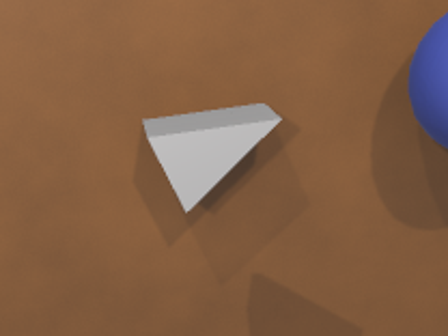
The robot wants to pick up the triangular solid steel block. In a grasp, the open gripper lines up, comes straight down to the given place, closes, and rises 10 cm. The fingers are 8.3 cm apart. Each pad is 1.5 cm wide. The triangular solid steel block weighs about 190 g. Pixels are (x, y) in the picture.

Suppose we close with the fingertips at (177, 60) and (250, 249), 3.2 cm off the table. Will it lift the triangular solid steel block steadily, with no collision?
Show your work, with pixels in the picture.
Way in: clear.
Between the pads: nothing. They close 0.4 cm short of it.
Answer: No.
